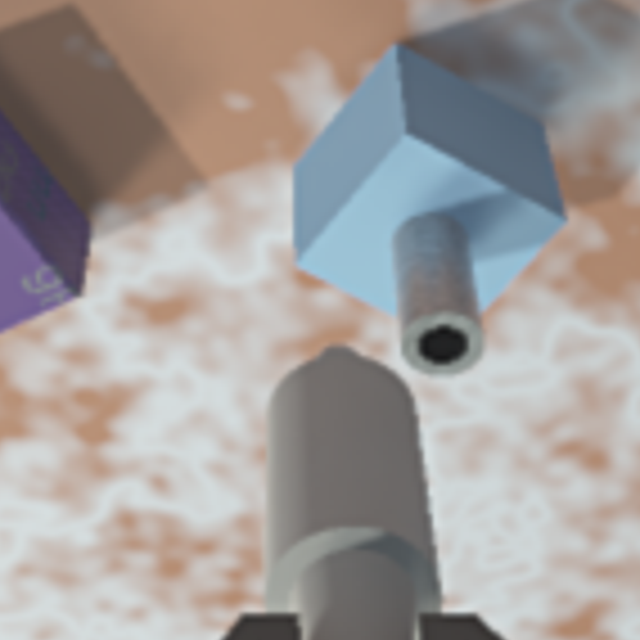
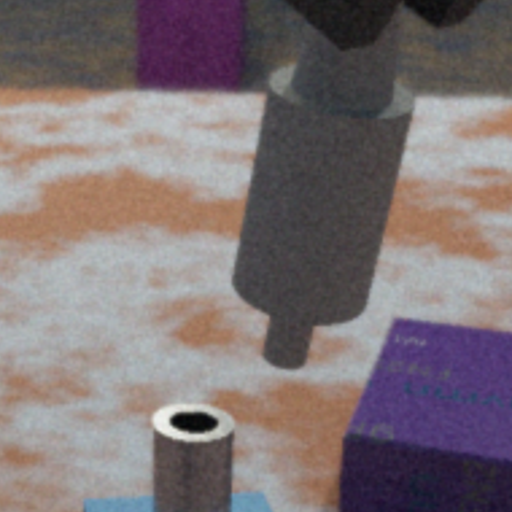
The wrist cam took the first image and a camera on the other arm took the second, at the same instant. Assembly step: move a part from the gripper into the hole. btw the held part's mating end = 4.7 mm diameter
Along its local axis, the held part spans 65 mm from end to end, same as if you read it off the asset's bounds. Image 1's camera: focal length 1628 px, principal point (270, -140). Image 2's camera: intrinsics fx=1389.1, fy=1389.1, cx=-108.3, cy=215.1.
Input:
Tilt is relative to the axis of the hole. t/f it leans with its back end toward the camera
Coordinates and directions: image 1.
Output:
true

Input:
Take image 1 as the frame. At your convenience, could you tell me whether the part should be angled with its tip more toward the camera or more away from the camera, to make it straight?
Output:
Toward

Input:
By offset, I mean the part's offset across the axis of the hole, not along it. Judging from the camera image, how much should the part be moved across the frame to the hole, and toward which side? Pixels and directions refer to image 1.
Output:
10.3 mm toward the right

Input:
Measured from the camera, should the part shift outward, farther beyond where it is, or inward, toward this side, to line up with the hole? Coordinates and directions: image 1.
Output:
Outward

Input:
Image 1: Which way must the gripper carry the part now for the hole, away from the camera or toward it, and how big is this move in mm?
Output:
Away from the camera, 3.6 mm.
